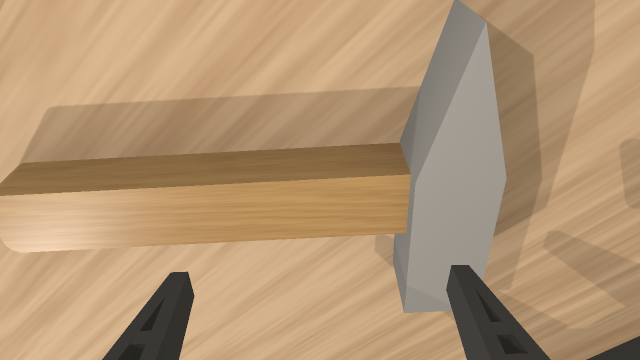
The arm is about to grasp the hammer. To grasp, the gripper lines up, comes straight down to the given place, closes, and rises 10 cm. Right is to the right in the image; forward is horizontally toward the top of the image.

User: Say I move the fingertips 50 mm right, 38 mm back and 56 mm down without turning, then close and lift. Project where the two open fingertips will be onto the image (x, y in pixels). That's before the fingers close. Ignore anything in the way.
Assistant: (355, 243) and (516, 239)

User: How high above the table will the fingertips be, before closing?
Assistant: 11 mm

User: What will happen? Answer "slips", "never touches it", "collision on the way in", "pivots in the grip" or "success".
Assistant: success
